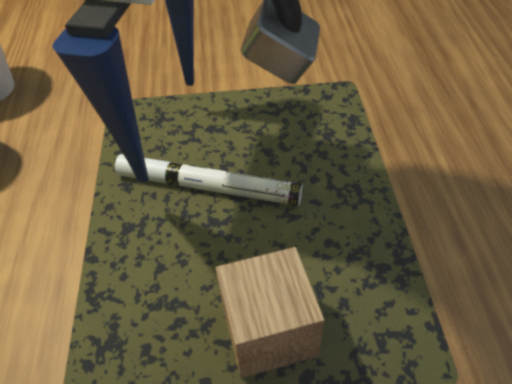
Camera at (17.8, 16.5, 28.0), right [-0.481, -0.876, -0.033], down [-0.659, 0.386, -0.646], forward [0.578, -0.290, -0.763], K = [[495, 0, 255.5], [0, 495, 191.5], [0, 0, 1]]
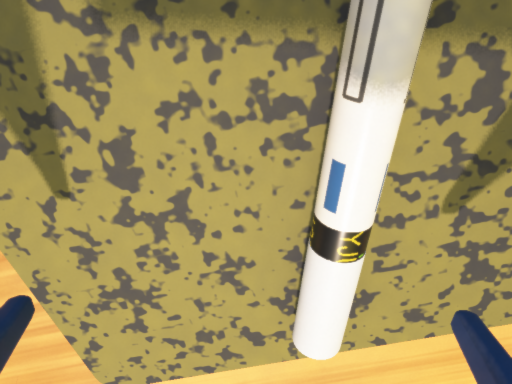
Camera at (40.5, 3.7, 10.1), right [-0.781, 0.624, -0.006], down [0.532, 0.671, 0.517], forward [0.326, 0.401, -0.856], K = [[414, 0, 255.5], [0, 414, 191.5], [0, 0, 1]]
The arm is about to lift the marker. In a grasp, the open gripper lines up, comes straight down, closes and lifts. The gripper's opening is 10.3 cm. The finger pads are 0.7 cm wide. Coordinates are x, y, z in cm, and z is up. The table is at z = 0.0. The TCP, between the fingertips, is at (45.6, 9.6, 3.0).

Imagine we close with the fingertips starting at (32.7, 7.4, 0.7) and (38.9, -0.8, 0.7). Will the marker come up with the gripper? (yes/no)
no
